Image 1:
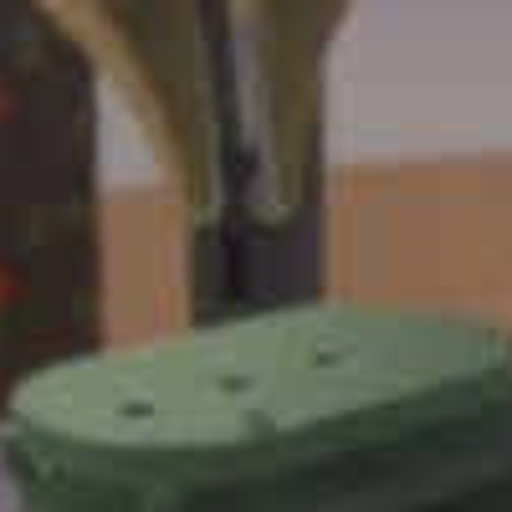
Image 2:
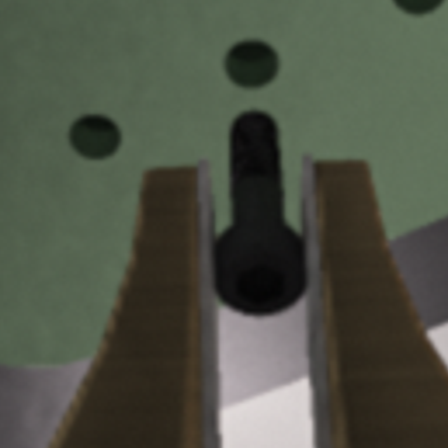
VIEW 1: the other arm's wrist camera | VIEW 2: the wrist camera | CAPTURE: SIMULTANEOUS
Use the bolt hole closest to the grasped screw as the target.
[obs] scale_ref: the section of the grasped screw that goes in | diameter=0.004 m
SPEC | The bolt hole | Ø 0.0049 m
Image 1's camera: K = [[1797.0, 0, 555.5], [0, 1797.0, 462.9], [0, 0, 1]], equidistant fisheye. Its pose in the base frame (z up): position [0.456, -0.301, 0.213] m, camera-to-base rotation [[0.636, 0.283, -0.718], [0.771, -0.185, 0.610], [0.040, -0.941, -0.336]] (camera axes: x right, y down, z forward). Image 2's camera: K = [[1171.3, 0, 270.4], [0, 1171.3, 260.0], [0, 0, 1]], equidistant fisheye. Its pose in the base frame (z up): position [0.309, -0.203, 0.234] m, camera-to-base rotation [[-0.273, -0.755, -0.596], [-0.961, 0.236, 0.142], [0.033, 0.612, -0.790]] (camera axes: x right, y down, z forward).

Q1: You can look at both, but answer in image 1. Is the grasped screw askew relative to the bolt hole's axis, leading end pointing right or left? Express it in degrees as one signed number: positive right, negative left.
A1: 0

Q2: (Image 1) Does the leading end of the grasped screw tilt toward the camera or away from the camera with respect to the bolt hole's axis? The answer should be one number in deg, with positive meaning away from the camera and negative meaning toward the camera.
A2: 0
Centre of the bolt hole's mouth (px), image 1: (235, 384)
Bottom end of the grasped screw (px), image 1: (234, 301)
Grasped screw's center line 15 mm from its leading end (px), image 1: (234, 185)
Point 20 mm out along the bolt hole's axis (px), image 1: (234, 231)
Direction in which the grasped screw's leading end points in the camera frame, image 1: [-0.04, 0.94, 0.34]
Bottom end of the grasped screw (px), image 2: (254, 130)
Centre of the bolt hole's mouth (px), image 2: (251, 64)
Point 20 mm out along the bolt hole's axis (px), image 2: (257, 195)
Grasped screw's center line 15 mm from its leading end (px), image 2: (258, 244)
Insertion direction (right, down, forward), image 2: [-0.03, -0.61, 0.79]
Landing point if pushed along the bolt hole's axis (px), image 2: (251, 64)
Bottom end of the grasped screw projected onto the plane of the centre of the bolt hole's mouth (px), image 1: (235, 384)
